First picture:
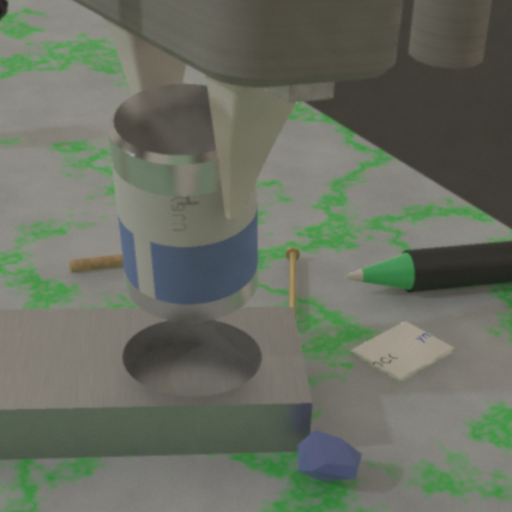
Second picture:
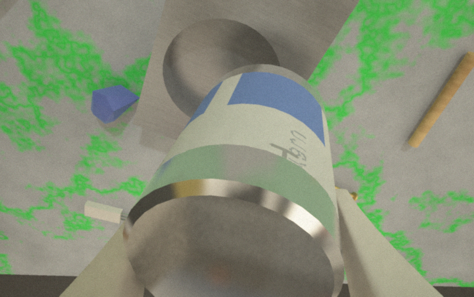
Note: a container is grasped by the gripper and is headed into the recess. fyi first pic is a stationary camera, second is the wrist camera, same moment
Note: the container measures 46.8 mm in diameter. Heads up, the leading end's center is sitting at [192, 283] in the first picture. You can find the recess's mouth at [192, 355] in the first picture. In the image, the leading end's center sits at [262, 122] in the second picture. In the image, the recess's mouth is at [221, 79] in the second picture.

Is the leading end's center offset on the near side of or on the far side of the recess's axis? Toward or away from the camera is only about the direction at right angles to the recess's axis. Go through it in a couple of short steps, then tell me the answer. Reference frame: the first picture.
The first picture: leading end at [192, 283], recess at [192, 355]
The second picture: leading end at [262, 122], recess at [221, 79]
Let g be the gap along the axis, d the offset away from the first picture's camera, and s the offset to the right in the first picture
s ≈ 0.0 mm
In the first picture it looks 25.6 mm out along the axis: 0.83 g + 0.56 d = 25.6
In the second picture it looks 18.9 mm across the axis (right is positive): 0.98 d - 0.21 s = 18.9
Solving: g = 17.8 mm, d = 19.3 mm
Answer: far side

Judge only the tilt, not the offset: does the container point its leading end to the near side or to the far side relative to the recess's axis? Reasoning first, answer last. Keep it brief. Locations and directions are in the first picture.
If it were straight, the container would be seen about 59° from end-on
It's seen about 51° from end-on
Its tail end leans 59 - 51 = 8° to the near side, so its leading end points to the far side
Answer: far side
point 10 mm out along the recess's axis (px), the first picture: [192, 331]
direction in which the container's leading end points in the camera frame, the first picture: [-0.03, 0.71, 0.70]
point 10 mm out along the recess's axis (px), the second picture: [218, 91]
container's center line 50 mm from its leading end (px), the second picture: [240, 216]
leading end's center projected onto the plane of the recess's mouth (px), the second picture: [262, 98]
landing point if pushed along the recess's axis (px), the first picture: [192, 325]

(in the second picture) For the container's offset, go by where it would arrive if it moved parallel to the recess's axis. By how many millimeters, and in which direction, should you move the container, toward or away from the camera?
6.7 mm toward the camera
